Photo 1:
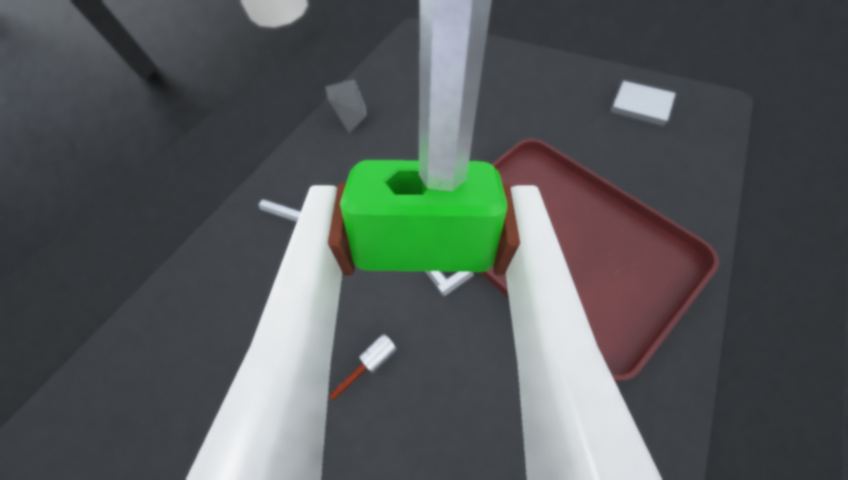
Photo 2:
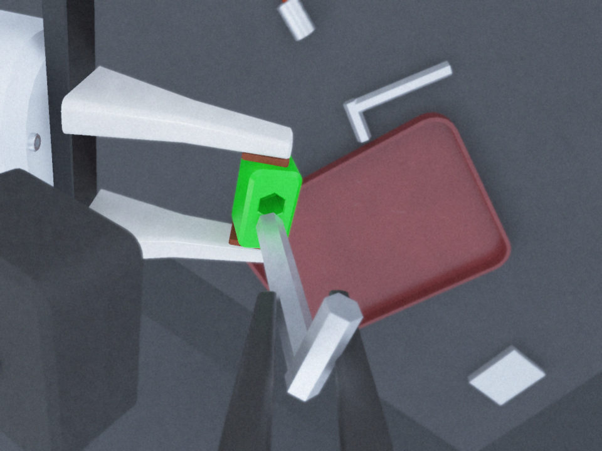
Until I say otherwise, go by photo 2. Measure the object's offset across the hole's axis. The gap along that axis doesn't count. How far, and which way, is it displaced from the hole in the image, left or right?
2.6 mm left
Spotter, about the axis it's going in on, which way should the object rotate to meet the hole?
Counterclockwise
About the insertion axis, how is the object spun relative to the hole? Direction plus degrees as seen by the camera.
CW 8°
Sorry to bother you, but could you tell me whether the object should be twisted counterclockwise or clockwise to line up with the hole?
Counterclockwise
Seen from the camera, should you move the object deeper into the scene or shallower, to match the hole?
Shallower
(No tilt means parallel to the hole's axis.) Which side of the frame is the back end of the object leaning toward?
Left
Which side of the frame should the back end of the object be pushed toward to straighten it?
Right
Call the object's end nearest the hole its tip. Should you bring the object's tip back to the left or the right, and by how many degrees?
The left, 3°
